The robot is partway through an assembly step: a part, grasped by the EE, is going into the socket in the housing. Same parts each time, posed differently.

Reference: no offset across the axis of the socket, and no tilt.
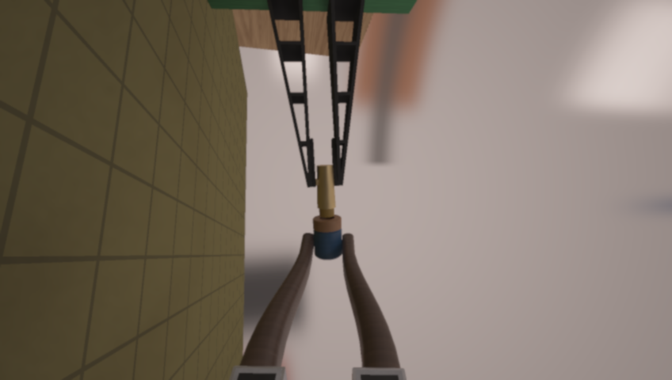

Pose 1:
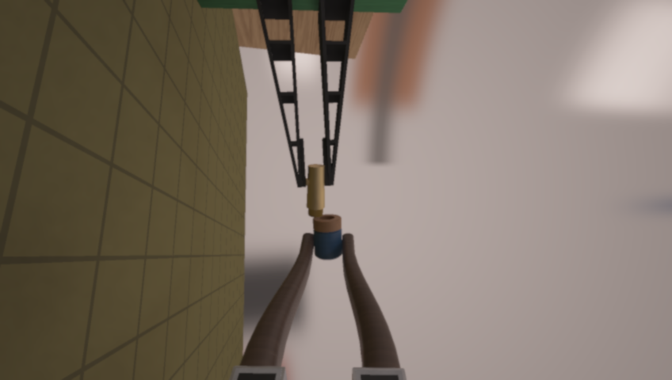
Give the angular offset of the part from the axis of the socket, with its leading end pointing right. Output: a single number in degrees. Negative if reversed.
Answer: -3
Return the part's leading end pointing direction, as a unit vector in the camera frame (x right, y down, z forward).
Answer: [-0.03, 0.96, 0.29]

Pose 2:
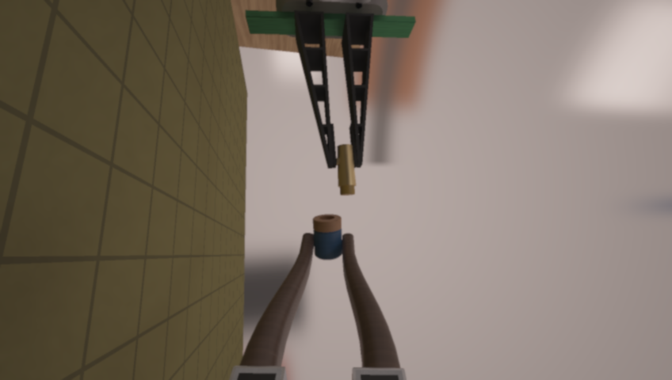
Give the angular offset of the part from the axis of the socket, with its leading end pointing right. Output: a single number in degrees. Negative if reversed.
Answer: 1
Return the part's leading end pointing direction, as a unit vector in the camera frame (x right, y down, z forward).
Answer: [0.06, 0.99, -0.13]

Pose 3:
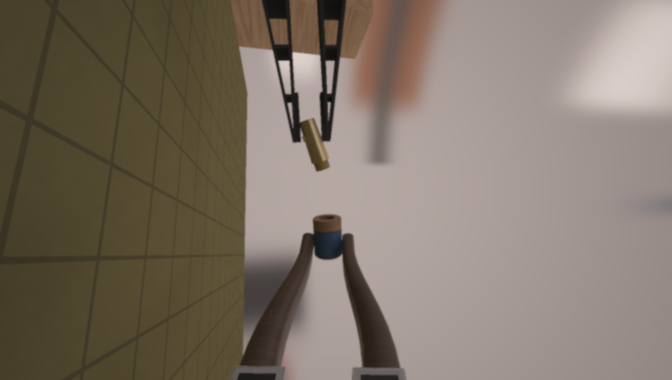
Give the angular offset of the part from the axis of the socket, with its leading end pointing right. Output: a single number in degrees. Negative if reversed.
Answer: 16
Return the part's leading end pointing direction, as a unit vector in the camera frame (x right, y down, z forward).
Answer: [0.31, 0.93, 0.20]

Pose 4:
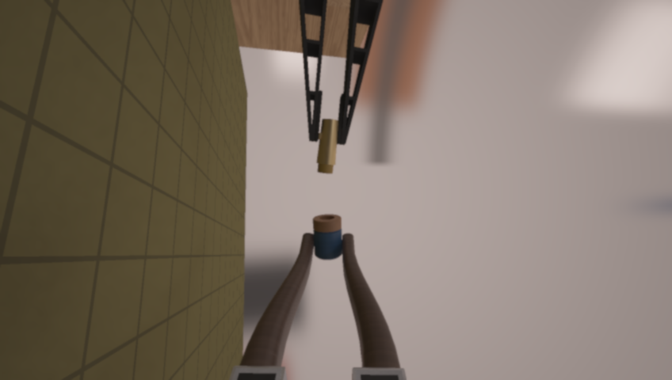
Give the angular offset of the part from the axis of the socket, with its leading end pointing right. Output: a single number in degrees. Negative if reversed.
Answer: -8
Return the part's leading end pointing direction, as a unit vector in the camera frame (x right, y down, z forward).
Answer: [-0.11, 0.98, 0.14]

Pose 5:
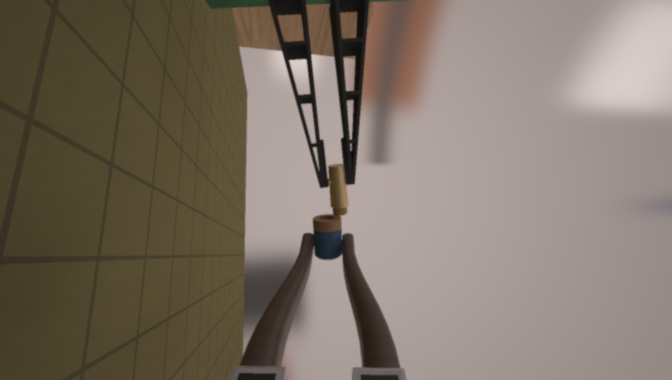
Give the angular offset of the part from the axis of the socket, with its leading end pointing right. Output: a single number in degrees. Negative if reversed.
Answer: 3
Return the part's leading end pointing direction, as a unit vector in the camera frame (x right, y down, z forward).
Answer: [0.09, 0.96, 0.26]

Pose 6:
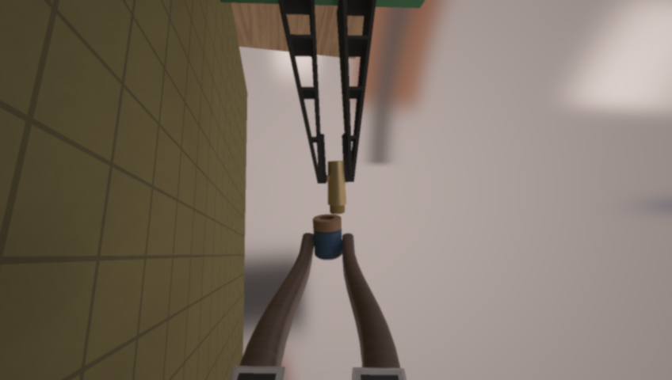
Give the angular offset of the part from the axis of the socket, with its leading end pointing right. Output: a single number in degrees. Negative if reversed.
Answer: 0
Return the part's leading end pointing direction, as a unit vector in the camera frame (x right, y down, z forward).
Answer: [0.04, 0.99, 0.17]

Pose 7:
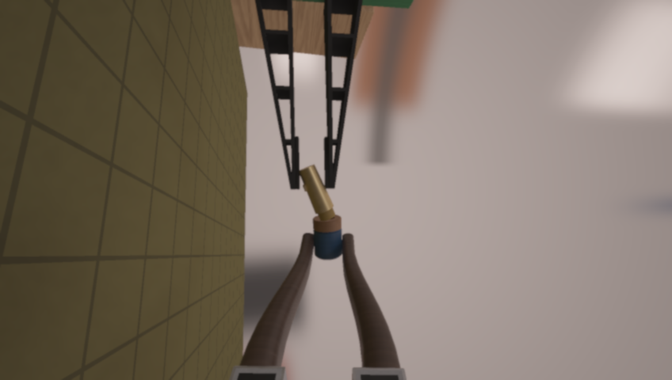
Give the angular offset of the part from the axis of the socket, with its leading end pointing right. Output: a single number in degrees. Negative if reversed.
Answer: 20
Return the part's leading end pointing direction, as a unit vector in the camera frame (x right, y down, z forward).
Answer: [0.38, 0.91, 0.19]
